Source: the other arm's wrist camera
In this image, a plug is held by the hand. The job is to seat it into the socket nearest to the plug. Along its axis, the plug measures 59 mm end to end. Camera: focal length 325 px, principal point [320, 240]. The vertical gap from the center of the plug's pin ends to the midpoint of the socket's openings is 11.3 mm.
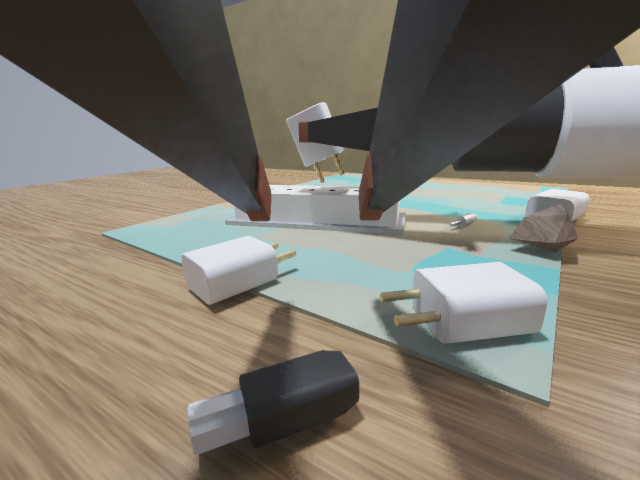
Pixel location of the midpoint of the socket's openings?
[322, 190]

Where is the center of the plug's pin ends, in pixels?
[332, 178]

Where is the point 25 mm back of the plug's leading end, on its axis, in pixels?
[321, 151]

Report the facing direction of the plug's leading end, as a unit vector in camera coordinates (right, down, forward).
[0.38, 0.89, 0.24]

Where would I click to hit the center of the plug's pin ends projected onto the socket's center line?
[321, 177]

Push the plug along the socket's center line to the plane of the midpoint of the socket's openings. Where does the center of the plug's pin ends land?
[332, 191]

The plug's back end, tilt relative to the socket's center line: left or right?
Left

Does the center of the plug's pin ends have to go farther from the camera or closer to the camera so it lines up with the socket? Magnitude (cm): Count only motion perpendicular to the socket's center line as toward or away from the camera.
Unclear from this view: probably between 0.40 cm closer and 1.60 cm farther. I'd look again from closer, or from another side.

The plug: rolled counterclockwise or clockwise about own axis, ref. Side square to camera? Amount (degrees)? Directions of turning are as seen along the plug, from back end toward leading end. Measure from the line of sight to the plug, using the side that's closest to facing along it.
16° clockwise
